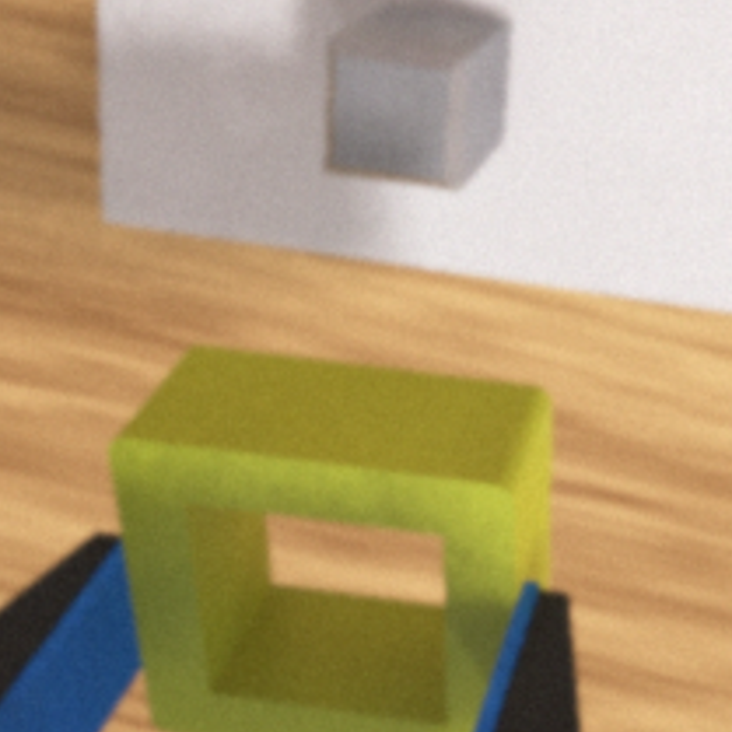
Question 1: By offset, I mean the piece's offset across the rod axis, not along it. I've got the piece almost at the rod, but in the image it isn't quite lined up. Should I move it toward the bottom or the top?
top
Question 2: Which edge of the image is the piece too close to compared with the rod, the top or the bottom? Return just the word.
bottom
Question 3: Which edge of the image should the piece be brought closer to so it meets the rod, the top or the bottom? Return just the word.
top
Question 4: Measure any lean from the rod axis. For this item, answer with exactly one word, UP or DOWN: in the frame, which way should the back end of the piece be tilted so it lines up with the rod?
UP
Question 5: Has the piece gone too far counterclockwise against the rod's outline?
Yes
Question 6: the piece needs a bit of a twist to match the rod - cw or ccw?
cw
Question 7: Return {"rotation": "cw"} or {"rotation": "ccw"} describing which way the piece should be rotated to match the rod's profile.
{"rotation": "cw"}
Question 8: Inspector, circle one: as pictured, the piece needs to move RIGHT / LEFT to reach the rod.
Left
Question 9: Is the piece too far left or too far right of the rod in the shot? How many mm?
Right, 11 mm
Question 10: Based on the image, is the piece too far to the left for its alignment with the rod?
No
